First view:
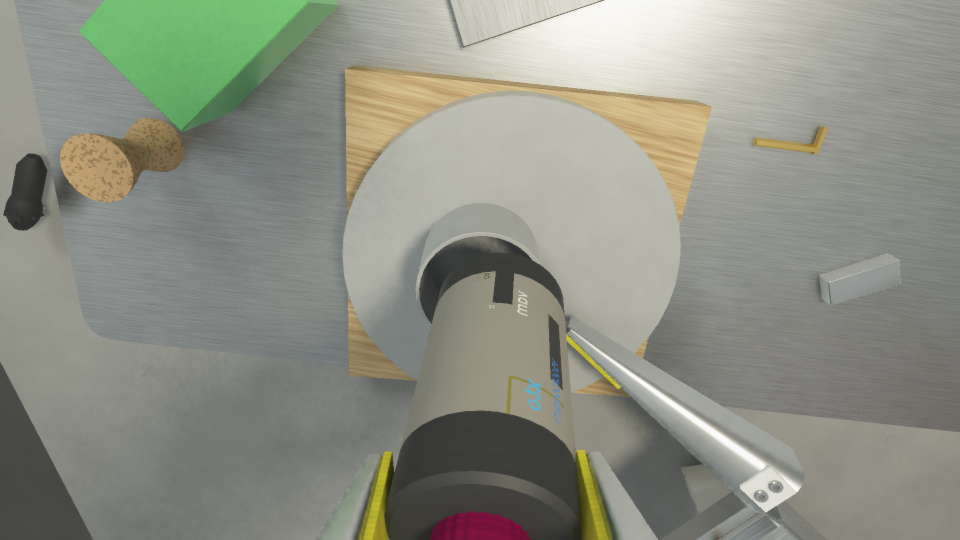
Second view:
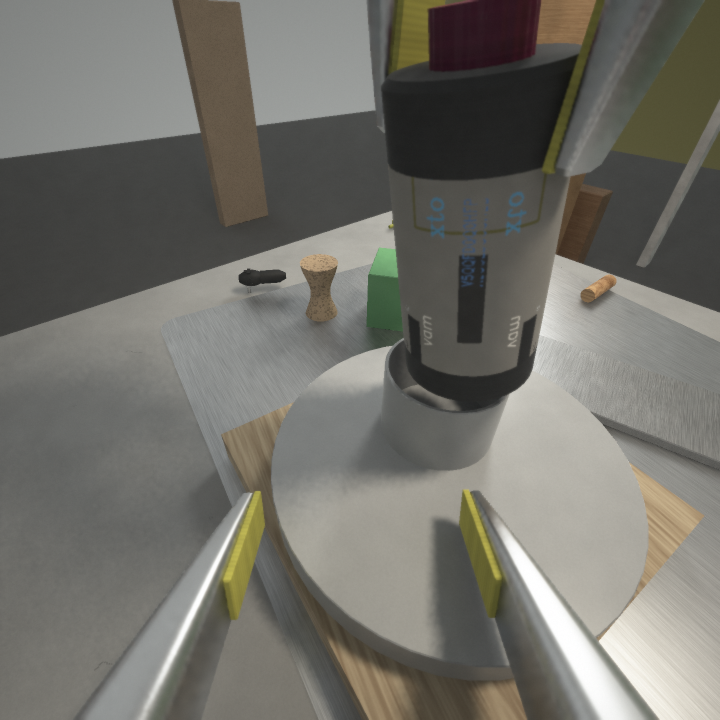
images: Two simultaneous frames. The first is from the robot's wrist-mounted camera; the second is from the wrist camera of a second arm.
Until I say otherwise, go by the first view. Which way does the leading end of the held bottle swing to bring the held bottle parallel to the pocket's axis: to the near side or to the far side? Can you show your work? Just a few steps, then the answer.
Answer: If it were straight, the held bottle would be seen about 29° from end-on
It's seen about 37° from end-on
Its tail end leans 37 - 29 = 8° to the far side, so its leading end points to the near side
=> far side
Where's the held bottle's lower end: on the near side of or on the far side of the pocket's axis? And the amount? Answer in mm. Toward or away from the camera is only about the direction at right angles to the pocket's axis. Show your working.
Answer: The first view: leading end at (501, 303), pocket at (481, 293)
The second view: leading end at (467, 359), pocket at (447, 366)
Let g be the gap along the axis, d the offset away from the first view's camera, and s the offset to the right in the first view
s ≈ 8.3 mm
In the first view it looks 4.0 mm out along the axis: 0.47 g + 0.88 d - 0.03 s = 4.0
In the second view it looks 4.6 mm out along the axis: 0.77 g - 0.55 d - 0.32 s = 4.6
Solving: g = 9.3 mm, d = -0.1 mm
=> 0.1 mm to the near side
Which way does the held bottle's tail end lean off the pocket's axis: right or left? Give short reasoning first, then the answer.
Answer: Leading end at (501, 303)
50 mm back along its center line: (493, 390)
If it were straight, that would be at (506, 375)
The difference has a component of 13.4 px left
At about 2.97 px/mm, that's 13.4 / 2.97 = 4.5 mm
Its tail end leans asin(4.5 / 50) = 5° that way, so its leading end points right
=> left
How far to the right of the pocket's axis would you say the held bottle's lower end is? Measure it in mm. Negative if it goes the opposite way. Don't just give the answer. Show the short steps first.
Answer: Leading end at (501, 303), pocket at (481, 293)
Gap along the axis ≈ 9.4 mm
Pushed straight in, it lands at (500, 292)
Its miss has a component of 19.1 px right
Scale that way ≈ 2.3 px/mm
Offset = 19.1 / 2.3 = 8.3 mm
=> 8.3
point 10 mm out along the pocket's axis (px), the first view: (481, 305)
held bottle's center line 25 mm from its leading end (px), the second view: (469, 311)
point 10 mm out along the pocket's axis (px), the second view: (451, 349)
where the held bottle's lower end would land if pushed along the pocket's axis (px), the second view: (463, 375)
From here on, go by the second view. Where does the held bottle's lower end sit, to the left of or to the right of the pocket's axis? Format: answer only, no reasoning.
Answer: right
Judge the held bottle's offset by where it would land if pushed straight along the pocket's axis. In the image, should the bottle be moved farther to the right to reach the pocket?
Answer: No
